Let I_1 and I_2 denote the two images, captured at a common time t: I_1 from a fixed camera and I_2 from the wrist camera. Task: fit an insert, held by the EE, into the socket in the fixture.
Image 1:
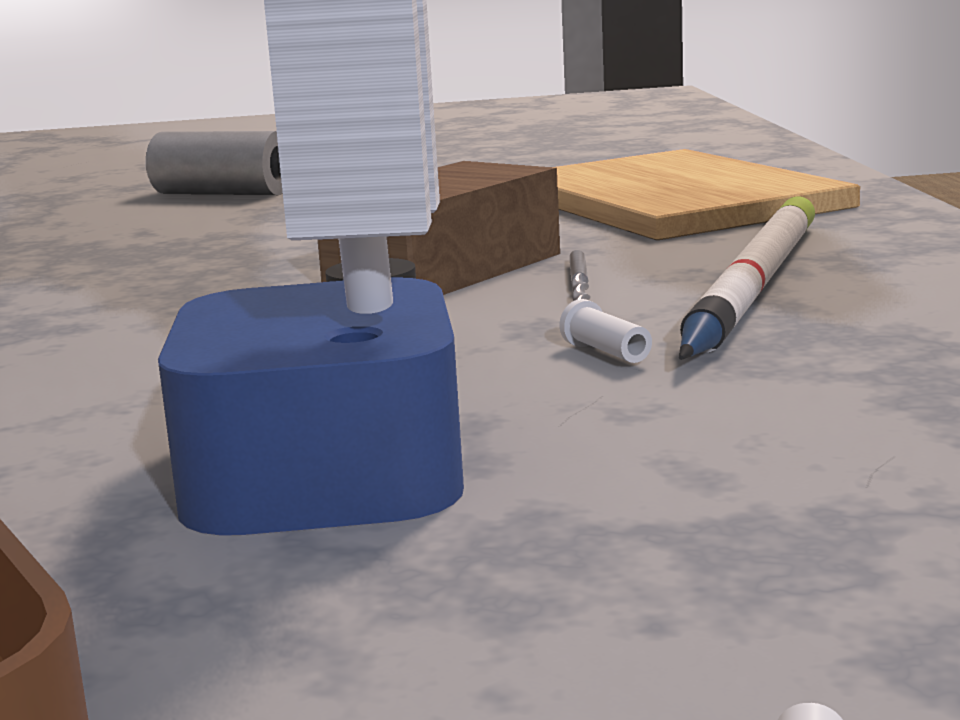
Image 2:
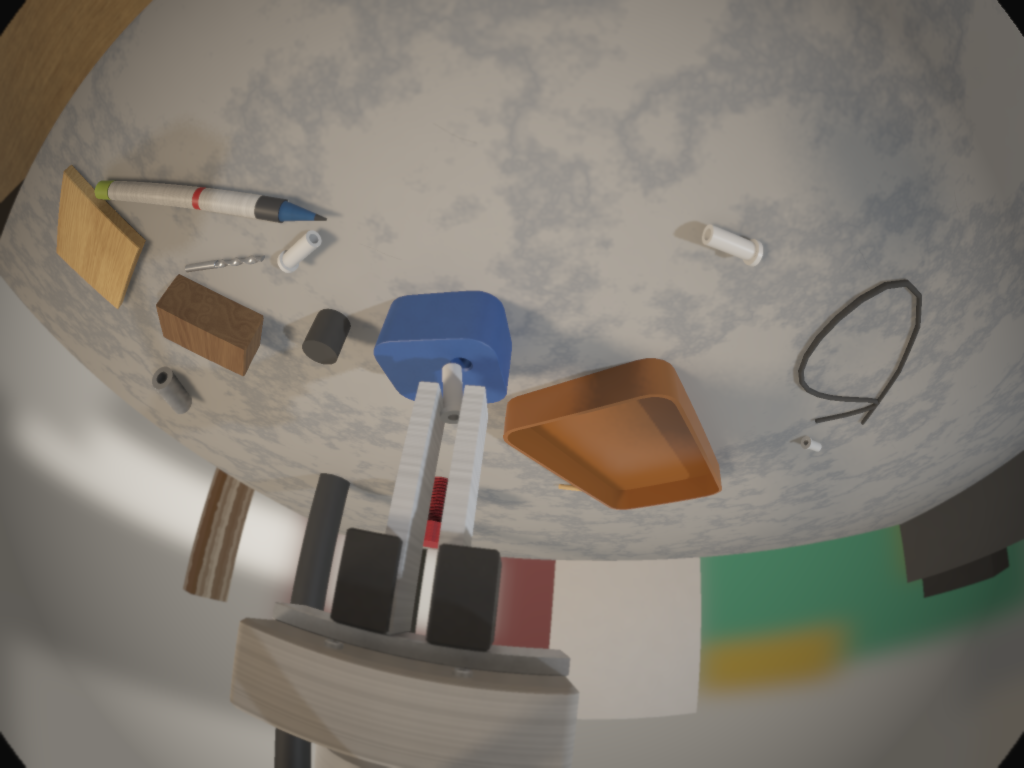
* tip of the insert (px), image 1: [370, 302]
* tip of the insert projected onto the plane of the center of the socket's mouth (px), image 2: [453, 360]
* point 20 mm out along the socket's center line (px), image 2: [453, 407]
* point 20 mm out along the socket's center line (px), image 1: [343, 212]
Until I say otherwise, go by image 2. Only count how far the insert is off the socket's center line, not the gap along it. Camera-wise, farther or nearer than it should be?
Nearer
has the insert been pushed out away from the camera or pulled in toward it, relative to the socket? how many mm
pulled in toward the camera, 2.0 mm
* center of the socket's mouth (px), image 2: [461, 364]
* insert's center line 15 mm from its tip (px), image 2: [453, 401]
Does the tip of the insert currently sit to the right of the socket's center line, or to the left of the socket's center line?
left
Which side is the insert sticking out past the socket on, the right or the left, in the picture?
left
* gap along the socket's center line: 4.4 mm
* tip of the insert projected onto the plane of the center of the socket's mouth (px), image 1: [372, 328]
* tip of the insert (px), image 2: [452, 369]
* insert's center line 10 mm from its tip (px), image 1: [363, 246]
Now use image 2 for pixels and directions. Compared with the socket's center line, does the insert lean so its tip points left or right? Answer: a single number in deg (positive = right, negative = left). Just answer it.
-12
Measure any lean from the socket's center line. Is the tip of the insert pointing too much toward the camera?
No
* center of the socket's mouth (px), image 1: [353, 334]
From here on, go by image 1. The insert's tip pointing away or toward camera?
away
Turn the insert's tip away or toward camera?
toward
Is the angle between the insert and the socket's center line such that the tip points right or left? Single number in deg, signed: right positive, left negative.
2
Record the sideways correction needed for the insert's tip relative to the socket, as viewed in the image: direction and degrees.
Left, 2°
